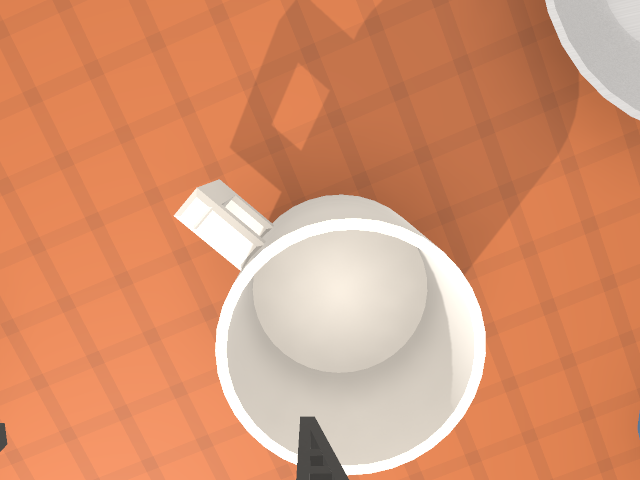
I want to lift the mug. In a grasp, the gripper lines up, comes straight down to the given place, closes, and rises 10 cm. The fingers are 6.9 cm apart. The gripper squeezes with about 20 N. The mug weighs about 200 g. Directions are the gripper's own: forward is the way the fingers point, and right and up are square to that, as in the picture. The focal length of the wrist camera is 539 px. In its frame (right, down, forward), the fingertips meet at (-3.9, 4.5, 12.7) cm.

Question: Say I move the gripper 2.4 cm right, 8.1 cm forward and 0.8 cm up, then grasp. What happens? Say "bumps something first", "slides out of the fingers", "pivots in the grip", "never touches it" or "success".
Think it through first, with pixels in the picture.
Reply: Open fingertips: (186, 299) and (367, 295)
Their height above the table: 3.5 cm
Way in: clear.
The fingers overlap it by 4.0 cm from their tips.
Width at the pads: 0.5 cm
Once gripped, the pads press on it head-on.
Weight: about 200 g
Center of mass: (332, 299), 3.5 cm horizontally from the middle of where it's gripped
The pads can hold that.
Answer: success

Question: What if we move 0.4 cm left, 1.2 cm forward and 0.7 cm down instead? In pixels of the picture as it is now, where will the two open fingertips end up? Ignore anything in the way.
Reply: (20, 432) and (287, 426)

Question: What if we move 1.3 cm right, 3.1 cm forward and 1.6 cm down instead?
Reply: (116, 428) and (349, 423)
